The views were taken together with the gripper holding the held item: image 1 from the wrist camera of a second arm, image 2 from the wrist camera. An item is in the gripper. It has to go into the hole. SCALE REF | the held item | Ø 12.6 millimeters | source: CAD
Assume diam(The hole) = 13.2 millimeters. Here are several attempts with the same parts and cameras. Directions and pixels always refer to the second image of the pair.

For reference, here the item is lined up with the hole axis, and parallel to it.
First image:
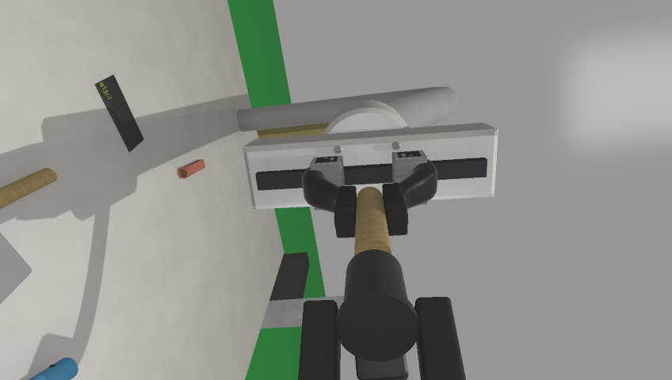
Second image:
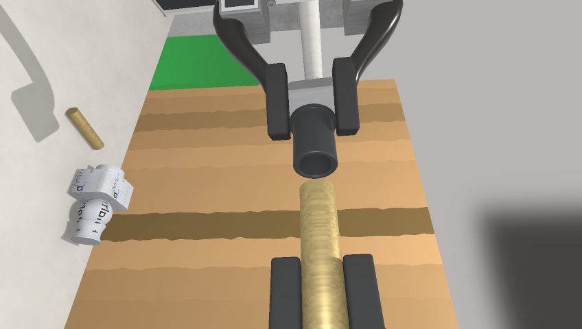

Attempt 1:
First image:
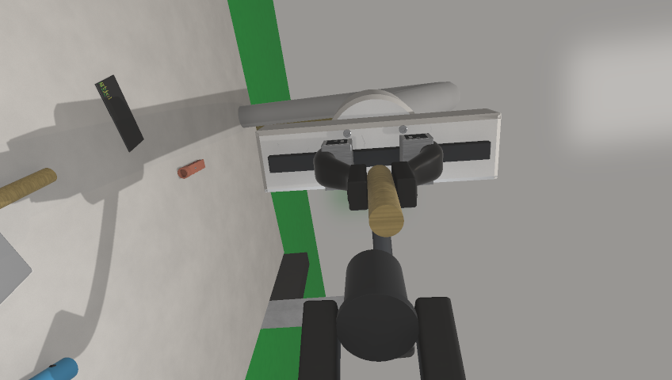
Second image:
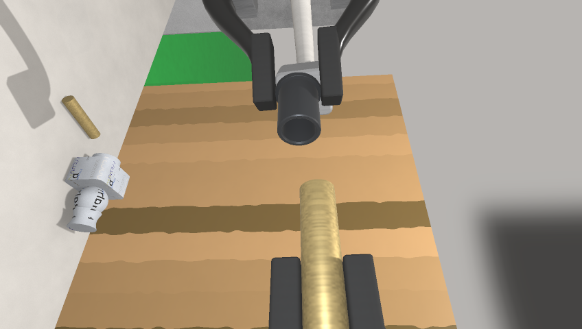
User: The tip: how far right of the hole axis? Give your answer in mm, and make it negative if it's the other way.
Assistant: 6
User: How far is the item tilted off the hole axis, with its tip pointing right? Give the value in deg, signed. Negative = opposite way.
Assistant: 0
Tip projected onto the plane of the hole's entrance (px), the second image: [314, 142]

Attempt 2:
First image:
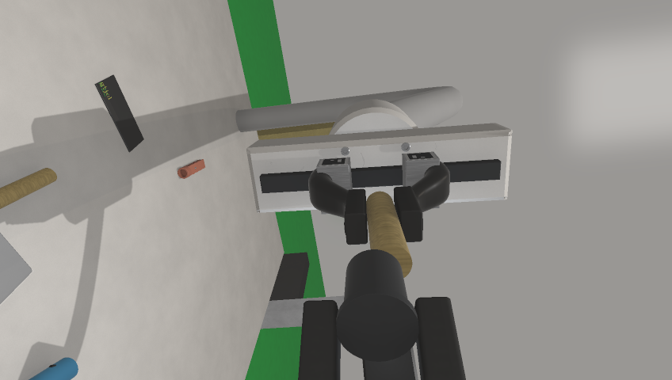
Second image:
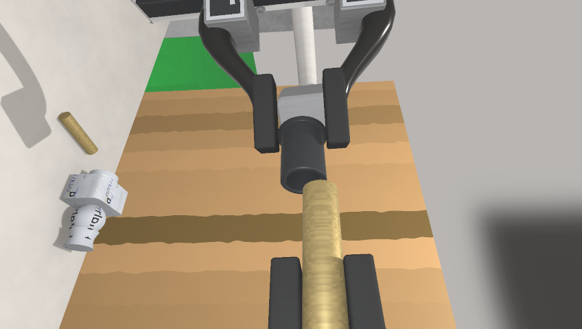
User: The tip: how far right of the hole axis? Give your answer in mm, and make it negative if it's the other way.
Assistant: 6
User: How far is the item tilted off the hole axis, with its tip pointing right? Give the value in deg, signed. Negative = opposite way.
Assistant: 2
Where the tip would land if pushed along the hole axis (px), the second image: [319, 182]

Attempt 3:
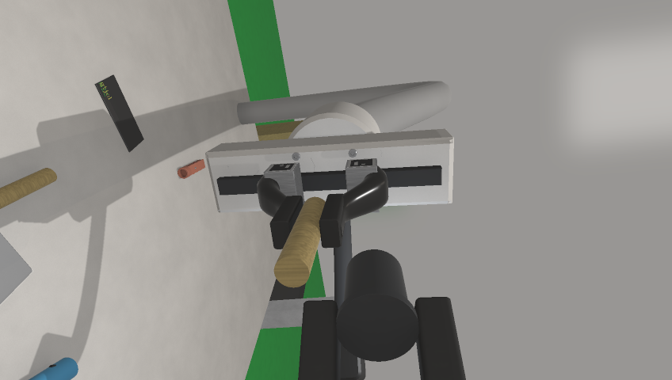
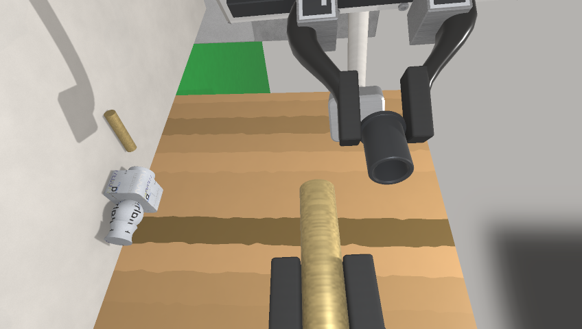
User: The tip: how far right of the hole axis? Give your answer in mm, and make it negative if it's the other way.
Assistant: -28
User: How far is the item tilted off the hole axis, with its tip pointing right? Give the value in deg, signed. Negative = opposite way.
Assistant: -2
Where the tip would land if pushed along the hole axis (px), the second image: [316, 166]

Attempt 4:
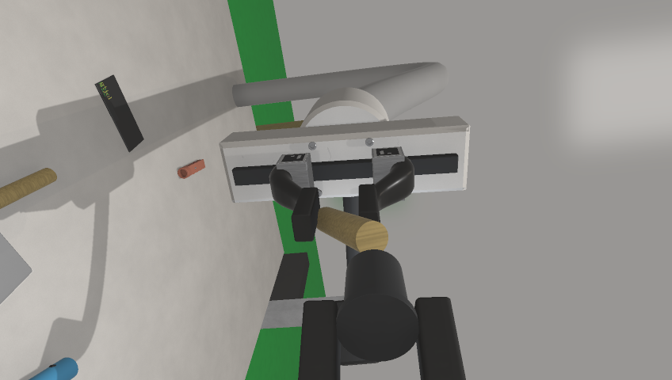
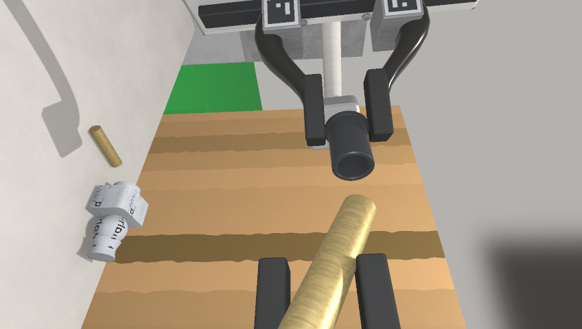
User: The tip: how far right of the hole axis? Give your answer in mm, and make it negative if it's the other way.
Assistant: 0
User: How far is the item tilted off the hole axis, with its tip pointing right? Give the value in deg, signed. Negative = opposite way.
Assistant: 21
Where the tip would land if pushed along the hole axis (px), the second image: [353, 172]
